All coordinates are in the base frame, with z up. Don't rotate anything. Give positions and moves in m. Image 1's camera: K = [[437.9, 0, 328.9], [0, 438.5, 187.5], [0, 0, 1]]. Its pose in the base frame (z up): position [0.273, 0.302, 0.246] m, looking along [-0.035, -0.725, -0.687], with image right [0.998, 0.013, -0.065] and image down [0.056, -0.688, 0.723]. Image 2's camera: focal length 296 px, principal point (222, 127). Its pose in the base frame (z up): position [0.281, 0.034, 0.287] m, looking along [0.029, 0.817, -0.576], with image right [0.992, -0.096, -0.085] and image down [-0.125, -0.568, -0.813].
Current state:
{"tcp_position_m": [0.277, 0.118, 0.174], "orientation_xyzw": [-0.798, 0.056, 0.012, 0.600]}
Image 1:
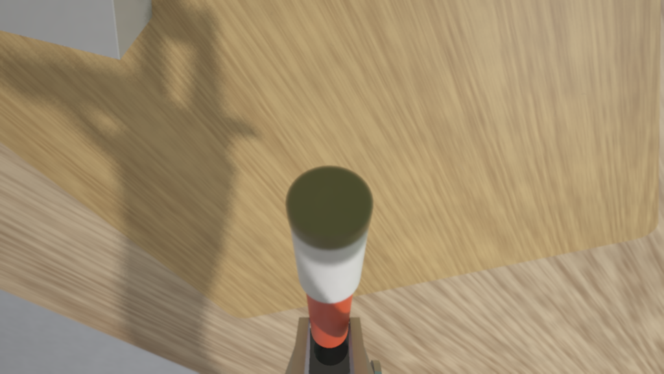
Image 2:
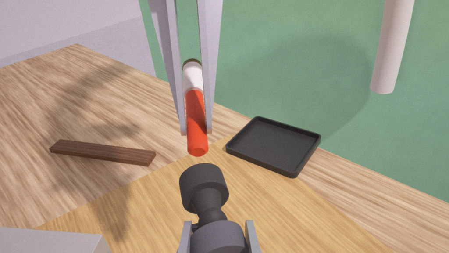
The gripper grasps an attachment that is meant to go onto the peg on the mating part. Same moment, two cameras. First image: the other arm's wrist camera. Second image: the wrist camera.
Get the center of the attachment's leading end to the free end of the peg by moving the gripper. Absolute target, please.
[0.276, 0.137, 0.176]
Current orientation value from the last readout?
[-0.798, 0.056, 0.012, 0.600]
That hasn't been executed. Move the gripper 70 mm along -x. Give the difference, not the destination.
[-0.070, 0.000, 0.000]
